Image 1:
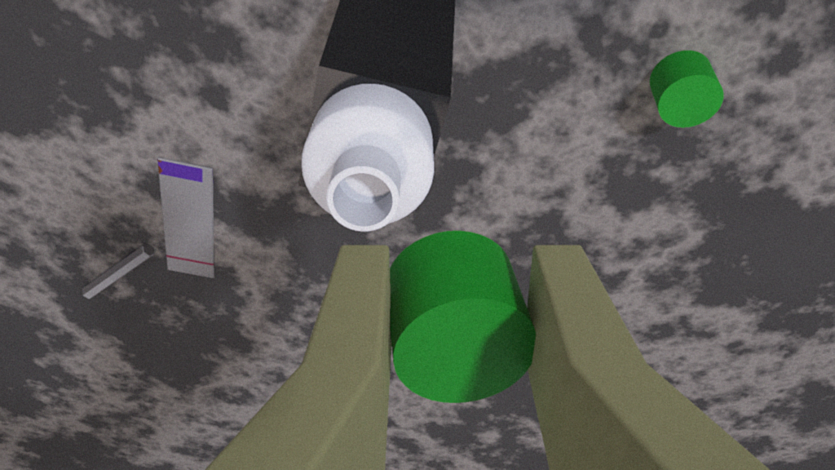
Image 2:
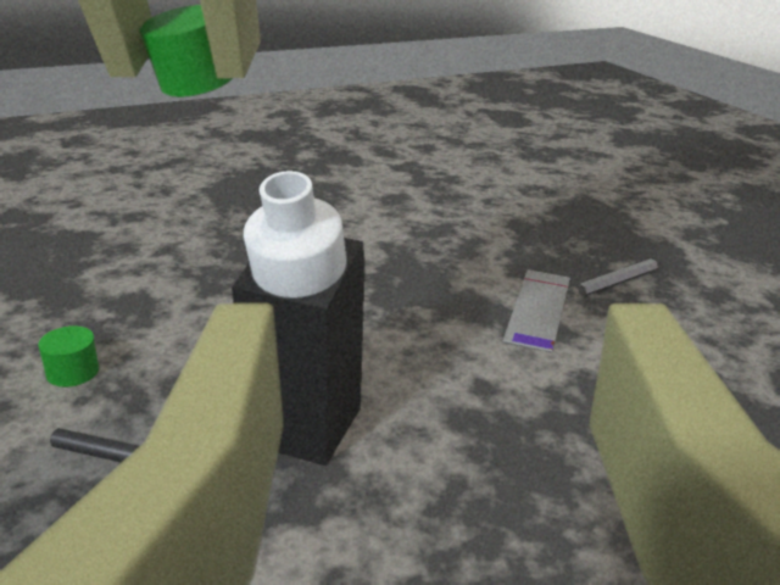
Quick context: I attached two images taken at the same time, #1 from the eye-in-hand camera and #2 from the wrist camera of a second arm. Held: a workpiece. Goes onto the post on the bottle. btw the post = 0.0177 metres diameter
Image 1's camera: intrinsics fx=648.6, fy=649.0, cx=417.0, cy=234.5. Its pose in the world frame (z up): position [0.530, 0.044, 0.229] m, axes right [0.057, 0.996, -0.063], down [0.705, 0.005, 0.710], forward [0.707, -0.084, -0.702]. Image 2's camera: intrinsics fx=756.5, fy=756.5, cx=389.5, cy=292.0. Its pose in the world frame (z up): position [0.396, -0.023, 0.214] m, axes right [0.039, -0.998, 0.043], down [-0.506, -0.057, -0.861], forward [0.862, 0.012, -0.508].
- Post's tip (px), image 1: (362, 200)
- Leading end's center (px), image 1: (449, 282)
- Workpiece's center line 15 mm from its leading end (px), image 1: (462, 341)
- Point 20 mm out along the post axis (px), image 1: (356, 243)
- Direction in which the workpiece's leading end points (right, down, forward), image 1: [-0.11, -0.58, 0.81]
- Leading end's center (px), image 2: (198, 79)
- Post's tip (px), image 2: (285, 186)
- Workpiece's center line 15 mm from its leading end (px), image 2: (182, 30)
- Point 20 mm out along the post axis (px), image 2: (276, 135)
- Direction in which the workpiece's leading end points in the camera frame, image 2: [0.14, 0.76, 0.63]
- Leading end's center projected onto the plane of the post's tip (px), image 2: (227, 195)
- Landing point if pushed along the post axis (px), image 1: (441, 178)
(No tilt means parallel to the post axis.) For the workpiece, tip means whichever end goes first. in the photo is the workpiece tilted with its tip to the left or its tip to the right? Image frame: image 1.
left
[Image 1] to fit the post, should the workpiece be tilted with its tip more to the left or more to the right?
right
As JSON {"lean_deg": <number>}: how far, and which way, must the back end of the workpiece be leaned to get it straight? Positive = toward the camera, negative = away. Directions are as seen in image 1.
{"lean_deg": 5}
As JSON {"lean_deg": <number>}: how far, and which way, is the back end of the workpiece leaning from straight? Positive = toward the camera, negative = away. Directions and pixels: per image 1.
{"lean_deg": -5}
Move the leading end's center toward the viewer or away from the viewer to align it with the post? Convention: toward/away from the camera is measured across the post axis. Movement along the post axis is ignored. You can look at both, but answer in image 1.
Away
